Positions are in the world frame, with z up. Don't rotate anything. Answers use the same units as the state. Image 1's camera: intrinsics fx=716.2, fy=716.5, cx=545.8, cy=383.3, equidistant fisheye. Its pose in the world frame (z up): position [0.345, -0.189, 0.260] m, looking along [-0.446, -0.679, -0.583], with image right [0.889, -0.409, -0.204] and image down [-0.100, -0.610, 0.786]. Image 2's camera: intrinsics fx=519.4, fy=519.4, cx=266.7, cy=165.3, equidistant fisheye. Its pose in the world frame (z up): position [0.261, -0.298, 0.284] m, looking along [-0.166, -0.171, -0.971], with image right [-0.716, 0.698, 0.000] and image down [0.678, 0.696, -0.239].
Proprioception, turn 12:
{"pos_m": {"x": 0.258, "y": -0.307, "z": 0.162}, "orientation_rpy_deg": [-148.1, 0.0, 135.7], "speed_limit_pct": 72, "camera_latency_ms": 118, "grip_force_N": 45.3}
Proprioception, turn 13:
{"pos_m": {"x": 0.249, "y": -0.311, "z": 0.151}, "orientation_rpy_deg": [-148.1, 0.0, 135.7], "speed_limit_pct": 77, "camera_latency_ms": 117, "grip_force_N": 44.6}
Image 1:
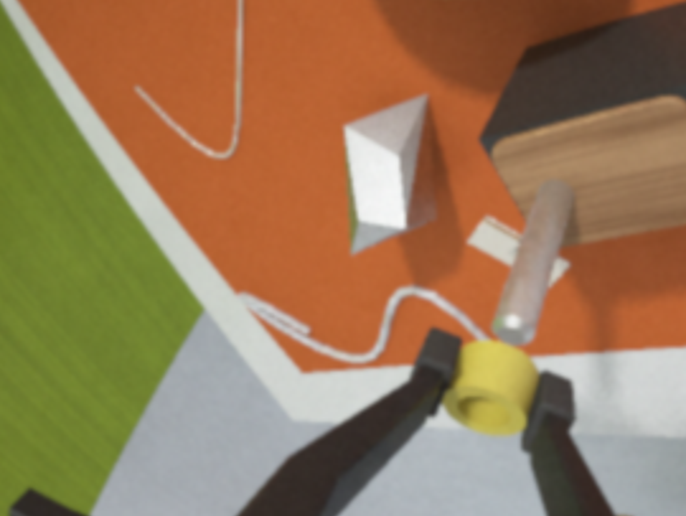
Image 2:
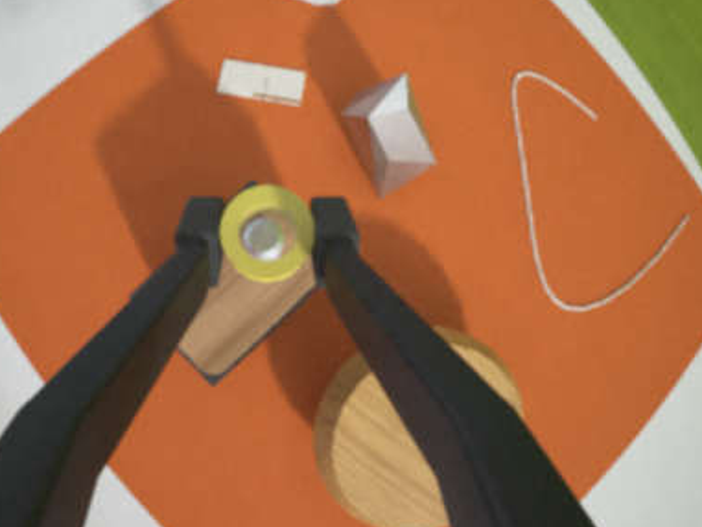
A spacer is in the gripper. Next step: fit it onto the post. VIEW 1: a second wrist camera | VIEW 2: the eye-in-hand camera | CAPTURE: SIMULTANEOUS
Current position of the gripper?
{"x": 0.249, "y": -0.311, "z": 0.151}
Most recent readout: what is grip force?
44.6 N
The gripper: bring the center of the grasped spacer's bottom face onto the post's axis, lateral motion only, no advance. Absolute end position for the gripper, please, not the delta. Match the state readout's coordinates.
{"x": 0.248, "y": -0.313, "z": 0.151}
